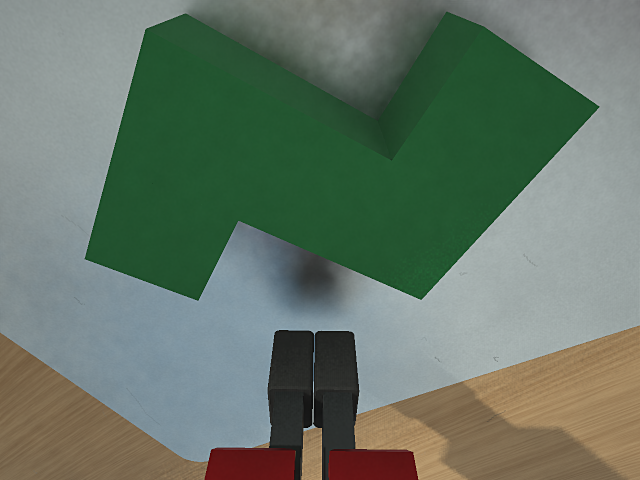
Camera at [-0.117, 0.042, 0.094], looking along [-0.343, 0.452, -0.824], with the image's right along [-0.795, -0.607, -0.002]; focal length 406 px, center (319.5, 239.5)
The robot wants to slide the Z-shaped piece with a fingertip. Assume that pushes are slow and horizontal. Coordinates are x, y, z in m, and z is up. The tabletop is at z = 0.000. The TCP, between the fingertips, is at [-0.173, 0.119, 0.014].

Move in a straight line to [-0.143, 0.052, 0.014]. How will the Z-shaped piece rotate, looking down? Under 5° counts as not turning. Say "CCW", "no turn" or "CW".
CCW

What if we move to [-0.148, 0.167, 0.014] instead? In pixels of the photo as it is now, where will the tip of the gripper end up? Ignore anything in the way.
[165, 398]

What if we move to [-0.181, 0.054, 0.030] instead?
[540, 260]

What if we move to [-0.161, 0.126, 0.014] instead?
[266, 348]
